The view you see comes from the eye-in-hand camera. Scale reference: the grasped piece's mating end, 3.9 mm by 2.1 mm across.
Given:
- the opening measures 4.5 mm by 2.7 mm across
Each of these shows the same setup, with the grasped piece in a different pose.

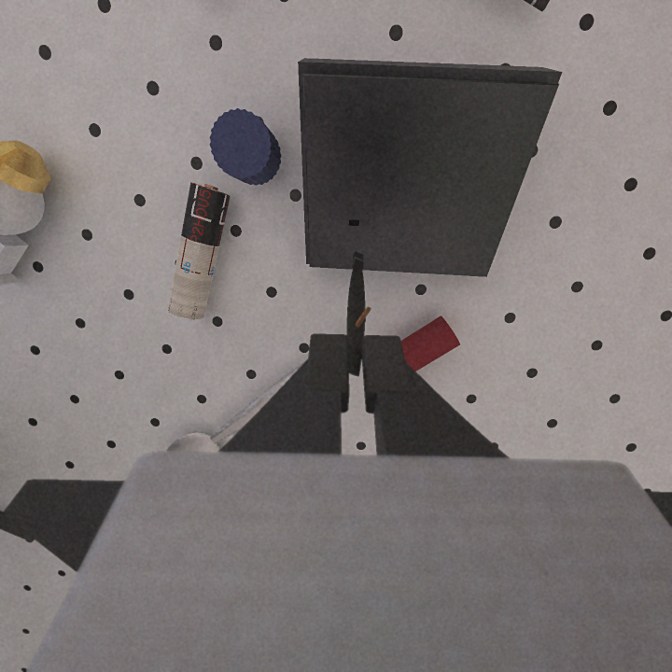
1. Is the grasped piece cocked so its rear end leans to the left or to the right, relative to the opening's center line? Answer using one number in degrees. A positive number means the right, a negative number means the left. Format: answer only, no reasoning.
0

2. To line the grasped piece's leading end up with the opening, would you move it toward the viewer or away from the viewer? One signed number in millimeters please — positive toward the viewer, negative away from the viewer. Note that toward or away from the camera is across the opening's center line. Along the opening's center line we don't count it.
7

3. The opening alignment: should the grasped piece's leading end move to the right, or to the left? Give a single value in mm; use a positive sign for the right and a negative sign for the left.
-3

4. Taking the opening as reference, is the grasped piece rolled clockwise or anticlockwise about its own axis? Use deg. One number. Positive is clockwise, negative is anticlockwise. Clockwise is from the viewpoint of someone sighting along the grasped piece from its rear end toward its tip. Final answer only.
23

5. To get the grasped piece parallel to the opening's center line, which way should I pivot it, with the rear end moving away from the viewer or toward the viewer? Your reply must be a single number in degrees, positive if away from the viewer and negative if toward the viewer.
0
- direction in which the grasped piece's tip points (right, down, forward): [0.06, -0.68, 0.73]

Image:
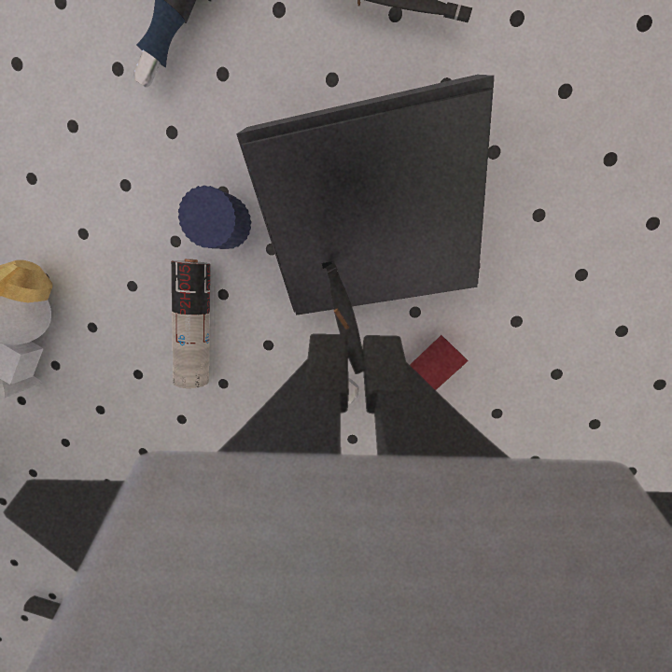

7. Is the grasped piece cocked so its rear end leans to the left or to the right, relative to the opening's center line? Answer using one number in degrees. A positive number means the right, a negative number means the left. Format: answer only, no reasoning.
8

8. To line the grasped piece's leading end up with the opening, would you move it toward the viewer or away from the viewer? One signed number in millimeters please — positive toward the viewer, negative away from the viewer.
-1

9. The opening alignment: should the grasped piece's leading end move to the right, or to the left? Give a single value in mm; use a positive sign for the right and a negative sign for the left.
-2

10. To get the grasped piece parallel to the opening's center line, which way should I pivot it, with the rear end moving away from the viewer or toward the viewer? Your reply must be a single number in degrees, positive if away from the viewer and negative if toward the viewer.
2
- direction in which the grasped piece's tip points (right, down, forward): [-0.13, -0.61, 0.78]

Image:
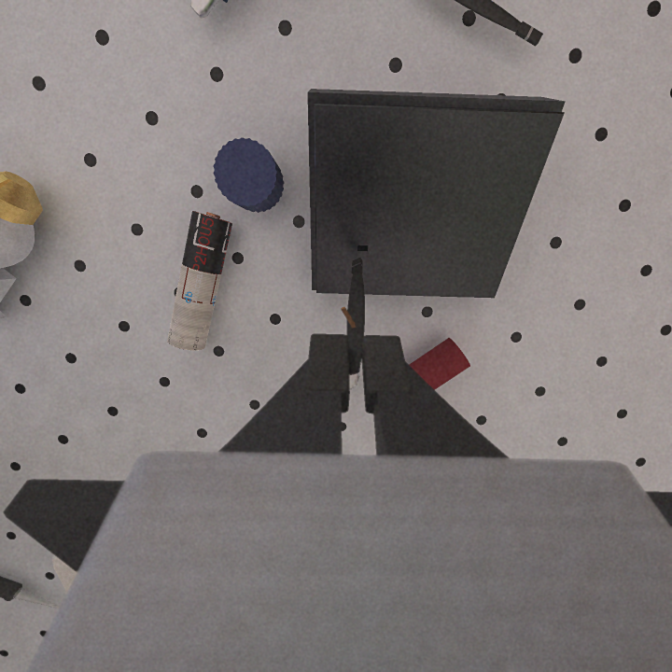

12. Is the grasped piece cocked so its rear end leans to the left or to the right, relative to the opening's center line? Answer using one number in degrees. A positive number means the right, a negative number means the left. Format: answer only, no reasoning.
-3

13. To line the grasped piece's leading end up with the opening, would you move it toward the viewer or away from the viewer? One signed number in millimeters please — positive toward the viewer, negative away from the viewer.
3

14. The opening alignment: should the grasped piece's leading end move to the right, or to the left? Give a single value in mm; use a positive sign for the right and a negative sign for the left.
3

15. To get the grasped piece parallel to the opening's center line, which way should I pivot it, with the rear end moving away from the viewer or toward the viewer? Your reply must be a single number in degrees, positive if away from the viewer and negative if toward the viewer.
0
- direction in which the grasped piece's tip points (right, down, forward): [0.06, -0.64, 0.76]

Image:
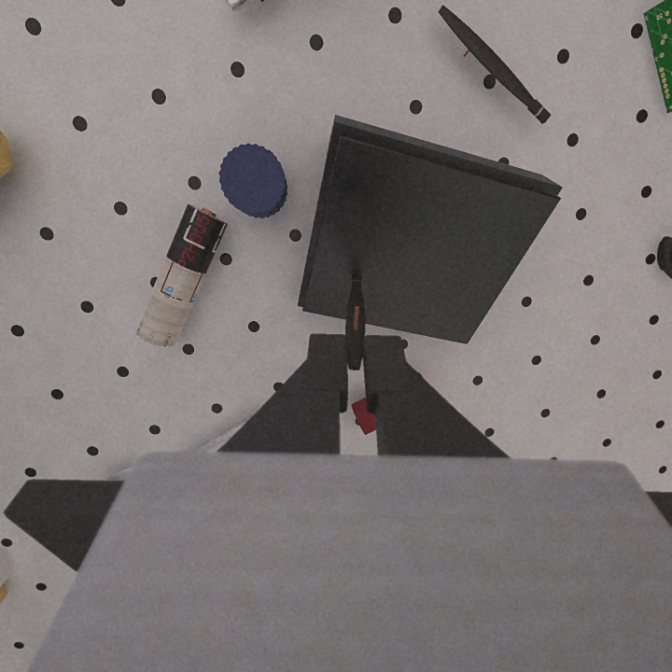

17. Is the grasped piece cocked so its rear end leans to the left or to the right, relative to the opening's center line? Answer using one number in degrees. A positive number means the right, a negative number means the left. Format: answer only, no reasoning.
-2

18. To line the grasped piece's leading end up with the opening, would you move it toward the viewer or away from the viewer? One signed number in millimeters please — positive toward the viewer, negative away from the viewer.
0

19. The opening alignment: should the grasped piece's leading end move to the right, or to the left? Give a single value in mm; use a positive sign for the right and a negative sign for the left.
0

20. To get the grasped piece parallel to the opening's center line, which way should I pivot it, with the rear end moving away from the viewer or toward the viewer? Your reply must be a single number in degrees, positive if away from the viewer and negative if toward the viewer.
8
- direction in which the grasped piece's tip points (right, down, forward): [0.06, -0.53, 0.85]

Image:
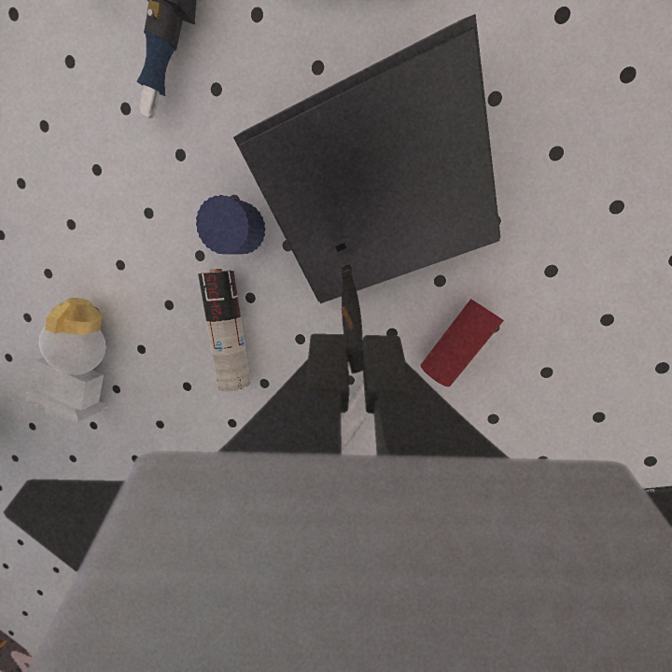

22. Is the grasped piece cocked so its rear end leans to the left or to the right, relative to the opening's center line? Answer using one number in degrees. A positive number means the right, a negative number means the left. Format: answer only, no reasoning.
1

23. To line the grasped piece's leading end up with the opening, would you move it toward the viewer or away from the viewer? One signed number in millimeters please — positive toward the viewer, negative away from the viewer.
6

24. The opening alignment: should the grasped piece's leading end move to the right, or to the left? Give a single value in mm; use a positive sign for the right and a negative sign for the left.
-2

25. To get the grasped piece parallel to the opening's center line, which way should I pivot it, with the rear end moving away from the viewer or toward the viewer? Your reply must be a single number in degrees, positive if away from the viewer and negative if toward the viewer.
2
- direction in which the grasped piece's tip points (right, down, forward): [-0.02, -0.60, 0.80]

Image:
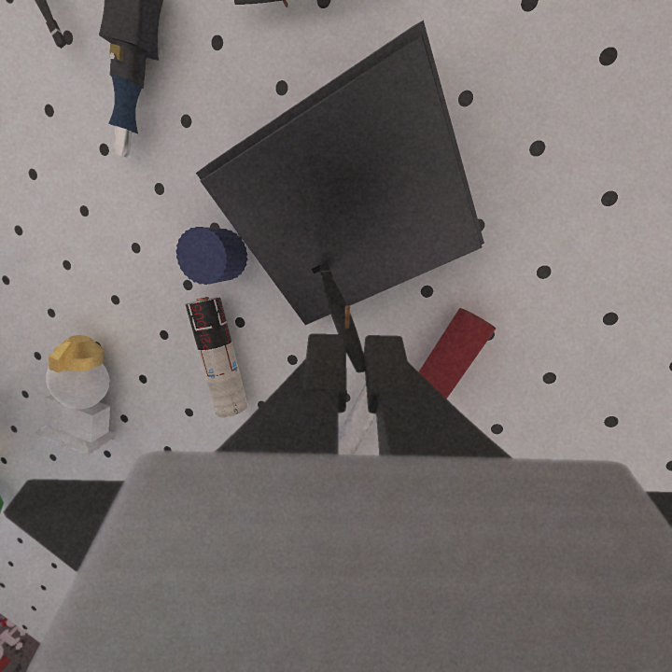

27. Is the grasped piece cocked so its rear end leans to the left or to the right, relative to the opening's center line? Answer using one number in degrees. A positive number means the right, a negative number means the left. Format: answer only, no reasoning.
11

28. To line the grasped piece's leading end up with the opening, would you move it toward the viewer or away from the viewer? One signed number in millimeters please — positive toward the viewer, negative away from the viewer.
-1

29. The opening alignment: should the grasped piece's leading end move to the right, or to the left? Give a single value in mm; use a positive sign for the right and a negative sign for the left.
-3

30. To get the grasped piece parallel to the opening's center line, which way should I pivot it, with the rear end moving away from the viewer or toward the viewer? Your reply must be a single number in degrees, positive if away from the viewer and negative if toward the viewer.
3
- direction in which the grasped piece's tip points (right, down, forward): [-0.19, -0.59, 0.78]

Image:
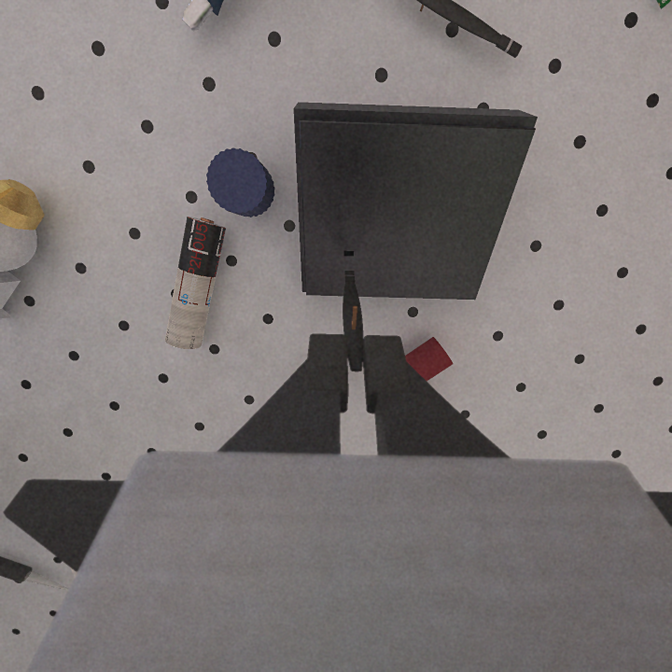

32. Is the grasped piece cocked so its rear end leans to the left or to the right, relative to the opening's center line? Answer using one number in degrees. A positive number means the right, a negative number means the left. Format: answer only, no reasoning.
1

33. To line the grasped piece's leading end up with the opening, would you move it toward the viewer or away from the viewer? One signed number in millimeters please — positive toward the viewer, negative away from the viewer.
3

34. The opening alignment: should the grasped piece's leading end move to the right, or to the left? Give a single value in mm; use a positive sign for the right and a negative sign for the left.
0

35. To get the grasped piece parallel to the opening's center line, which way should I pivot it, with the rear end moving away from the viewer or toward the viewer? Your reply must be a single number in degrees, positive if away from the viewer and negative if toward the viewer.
7
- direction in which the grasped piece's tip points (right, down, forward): [0.00, -0.57, 0.82]

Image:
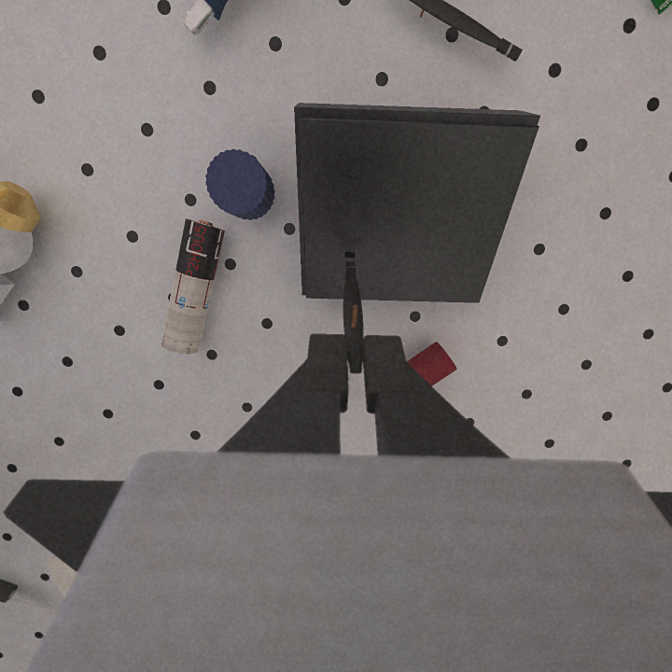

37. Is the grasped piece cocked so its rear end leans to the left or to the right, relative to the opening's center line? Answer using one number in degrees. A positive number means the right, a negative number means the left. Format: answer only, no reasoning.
0

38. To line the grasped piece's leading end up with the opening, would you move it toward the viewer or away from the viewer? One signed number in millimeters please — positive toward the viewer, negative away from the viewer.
0

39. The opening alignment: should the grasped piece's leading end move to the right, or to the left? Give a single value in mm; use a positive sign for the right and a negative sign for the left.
0

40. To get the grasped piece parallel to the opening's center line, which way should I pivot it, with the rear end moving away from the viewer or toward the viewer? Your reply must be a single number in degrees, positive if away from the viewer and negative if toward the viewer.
0
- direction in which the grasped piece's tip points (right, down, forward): [0.01, -0.63, 0.78]
